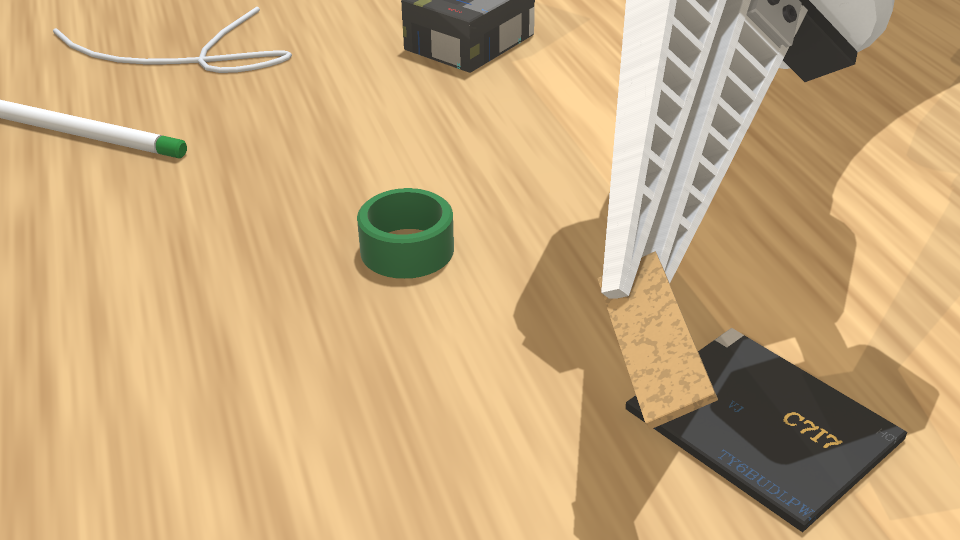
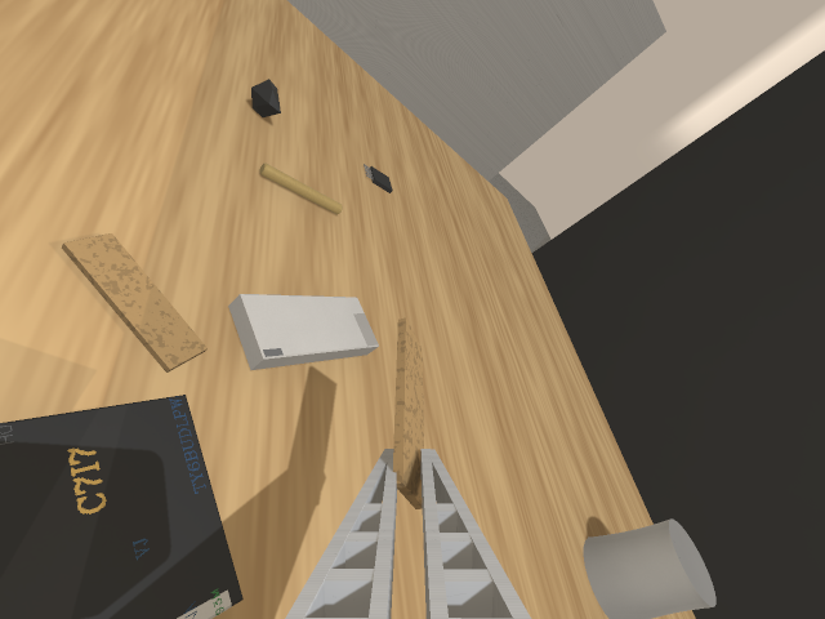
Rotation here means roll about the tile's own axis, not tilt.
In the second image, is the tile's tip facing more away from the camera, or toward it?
Away
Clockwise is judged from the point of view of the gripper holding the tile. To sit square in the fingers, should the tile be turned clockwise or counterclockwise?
Clockwise
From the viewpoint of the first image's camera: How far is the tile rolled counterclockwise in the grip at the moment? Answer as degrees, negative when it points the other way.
-20
